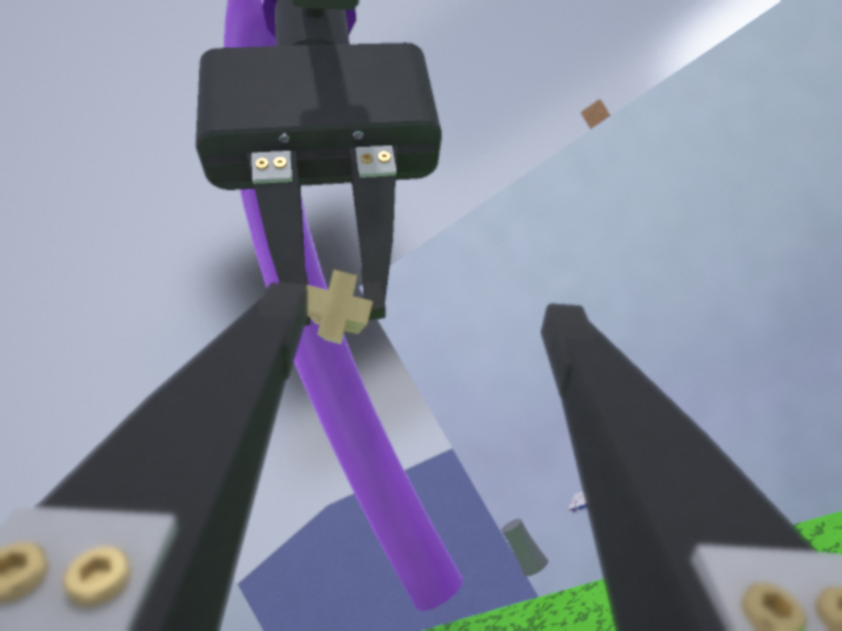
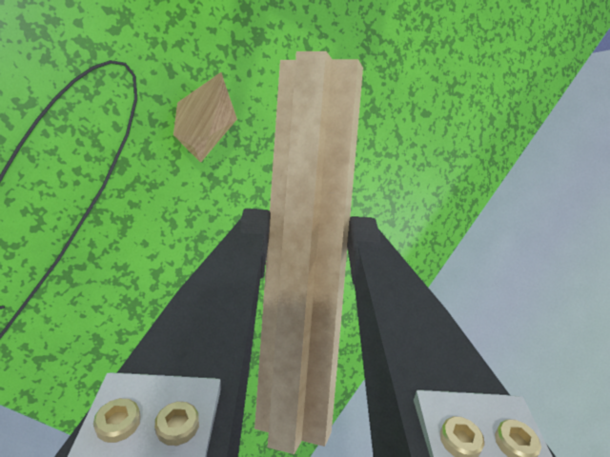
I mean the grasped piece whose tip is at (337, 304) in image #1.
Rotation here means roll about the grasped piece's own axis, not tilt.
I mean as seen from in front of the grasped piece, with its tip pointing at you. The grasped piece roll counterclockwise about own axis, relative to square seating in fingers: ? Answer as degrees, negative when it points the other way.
-19

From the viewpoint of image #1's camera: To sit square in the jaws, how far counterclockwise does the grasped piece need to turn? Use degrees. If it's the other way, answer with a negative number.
19

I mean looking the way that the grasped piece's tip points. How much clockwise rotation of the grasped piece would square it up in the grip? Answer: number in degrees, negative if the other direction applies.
19

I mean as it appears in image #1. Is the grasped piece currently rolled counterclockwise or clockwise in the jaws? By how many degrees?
Clockwise, 19°
